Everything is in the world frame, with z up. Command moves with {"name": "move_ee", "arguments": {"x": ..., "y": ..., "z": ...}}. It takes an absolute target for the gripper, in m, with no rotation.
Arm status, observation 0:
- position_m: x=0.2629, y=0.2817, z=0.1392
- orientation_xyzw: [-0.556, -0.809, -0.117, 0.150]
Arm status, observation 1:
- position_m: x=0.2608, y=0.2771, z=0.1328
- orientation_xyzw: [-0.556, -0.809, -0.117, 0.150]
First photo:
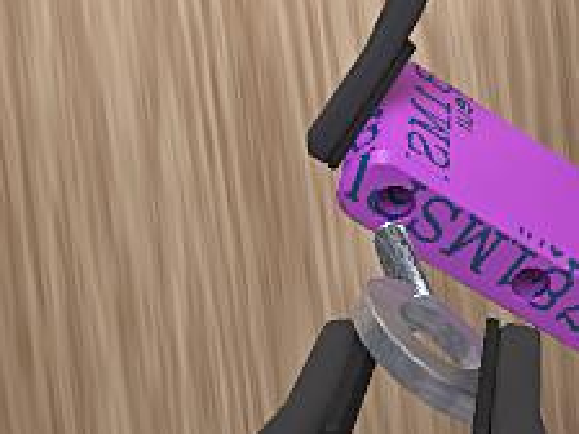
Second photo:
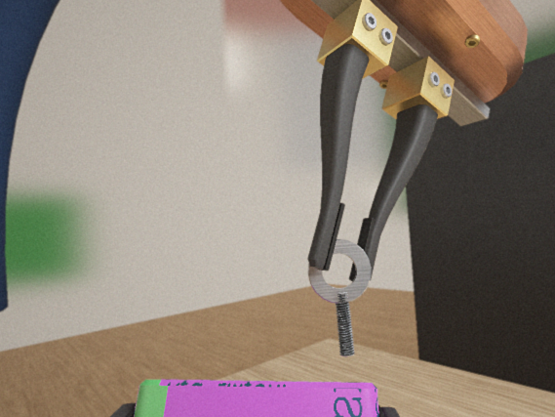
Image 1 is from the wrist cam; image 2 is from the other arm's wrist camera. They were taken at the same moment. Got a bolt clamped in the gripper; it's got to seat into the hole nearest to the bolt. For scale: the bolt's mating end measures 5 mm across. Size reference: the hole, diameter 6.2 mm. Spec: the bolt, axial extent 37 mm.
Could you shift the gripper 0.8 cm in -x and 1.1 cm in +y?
{"name": "move_ee", "arguments": {"x": 0.2528, "y": 0.2881, "z": 0.1328}}

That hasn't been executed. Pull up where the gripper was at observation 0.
x=0.2629, y=0.2817, z=0.1392
